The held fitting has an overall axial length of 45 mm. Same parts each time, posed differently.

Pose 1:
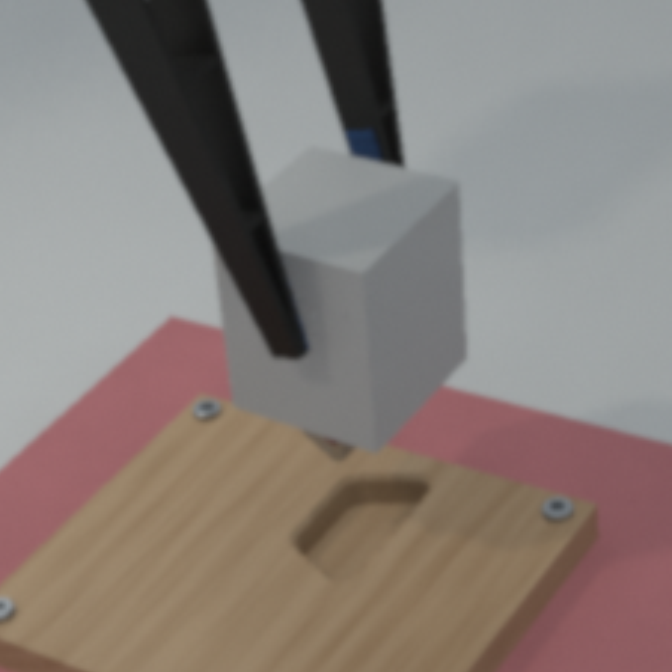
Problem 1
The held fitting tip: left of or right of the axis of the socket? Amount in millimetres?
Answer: 2.1 mm right
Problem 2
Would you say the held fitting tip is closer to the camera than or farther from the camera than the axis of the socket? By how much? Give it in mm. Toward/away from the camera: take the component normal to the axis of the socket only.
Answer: 3.3 mm farther
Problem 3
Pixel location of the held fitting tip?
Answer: (353,412)
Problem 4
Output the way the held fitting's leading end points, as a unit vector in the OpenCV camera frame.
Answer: [0.11, 0.80, 0.59]

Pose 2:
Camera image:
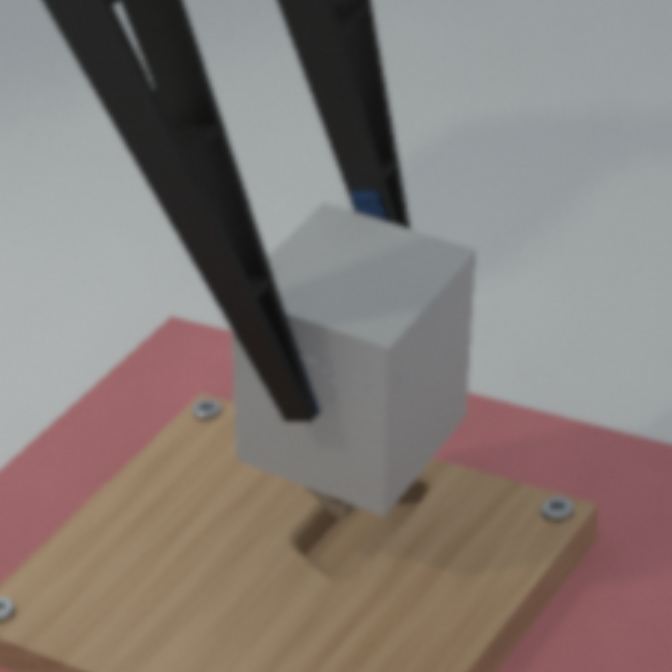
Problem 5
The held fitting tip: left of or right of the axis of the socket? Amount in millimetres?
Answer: 0.6 mm right
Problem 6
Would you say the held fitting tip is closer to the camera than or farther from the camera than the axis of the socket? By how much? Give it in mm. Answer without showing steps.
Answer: 0.1 mm closer
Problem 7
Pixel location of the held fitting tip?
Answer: (351,465)
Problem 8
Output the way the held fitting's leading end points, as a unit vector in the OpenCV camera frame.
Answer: [0.04, 0.77, 0.64]

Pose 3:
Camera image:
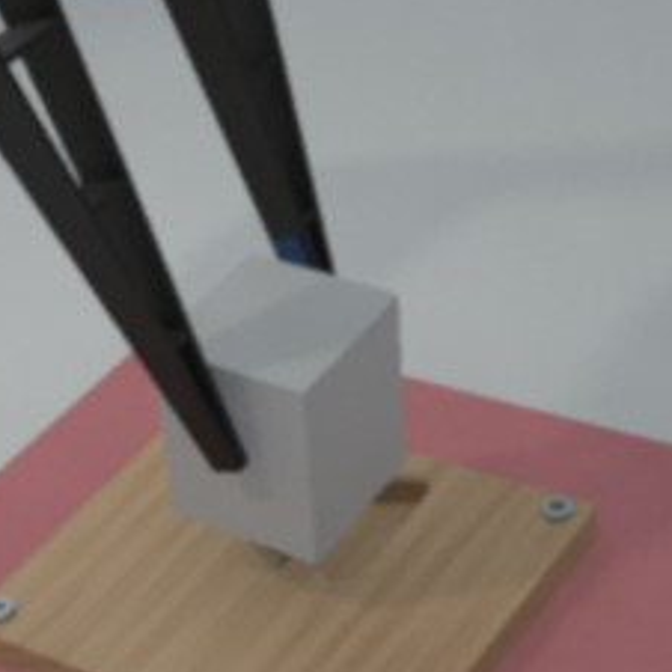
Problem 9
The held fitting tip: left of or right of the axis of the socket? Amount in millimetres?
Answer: 11.9 mm left
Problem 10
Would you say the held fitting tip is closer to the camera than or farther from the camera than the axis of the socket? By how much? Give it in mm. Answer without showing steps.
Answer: 6.3 mm closer
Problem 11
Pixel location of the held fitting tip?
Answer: (292,516)
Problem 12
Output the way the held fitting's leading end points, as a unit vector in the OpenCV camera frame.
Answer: [0.09, 0.79, 0.60]

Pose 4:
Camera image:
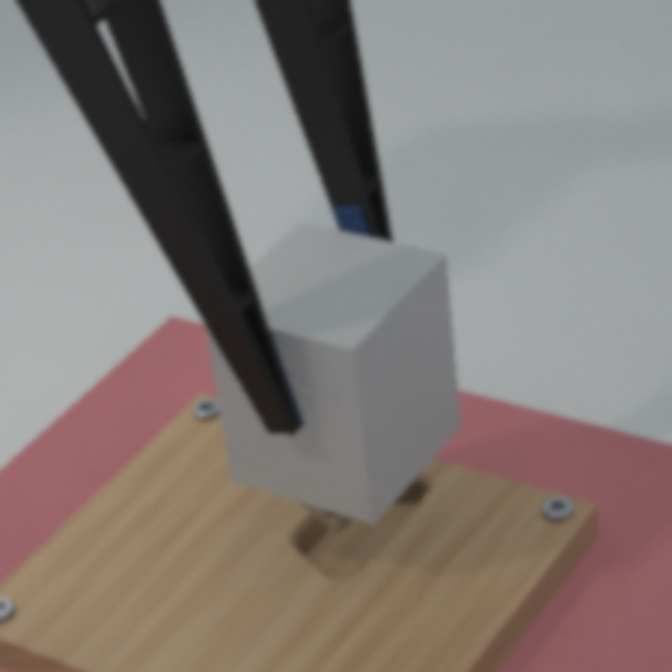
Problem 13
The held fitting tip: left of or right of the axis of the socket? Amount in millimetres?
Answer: 0.0 mm
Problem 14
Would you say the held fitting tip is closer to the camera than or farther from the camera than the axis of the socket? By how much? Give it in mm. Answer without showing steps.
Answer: 0.0 mm
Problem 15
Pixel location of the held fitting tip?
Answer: (351,482)
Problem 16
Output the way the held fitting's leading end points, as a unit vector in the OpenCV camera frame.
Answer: [0.15, 0.81, 0.57]
